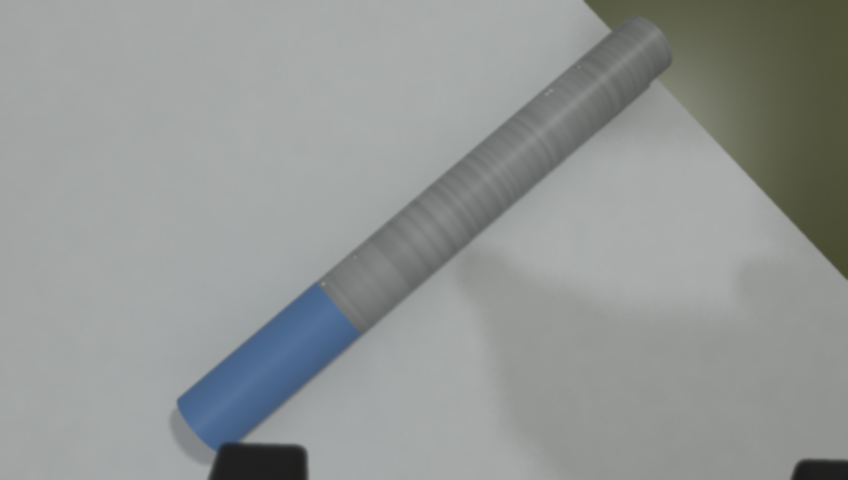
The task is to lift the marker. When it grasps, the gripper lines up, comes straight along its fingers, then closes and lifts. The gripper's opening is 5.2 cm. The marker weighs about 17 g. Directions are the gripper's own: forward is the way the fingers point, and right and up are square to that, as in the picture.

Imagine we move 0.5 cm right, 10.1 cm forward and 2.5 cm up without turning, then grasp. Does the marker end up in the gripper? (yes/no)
no
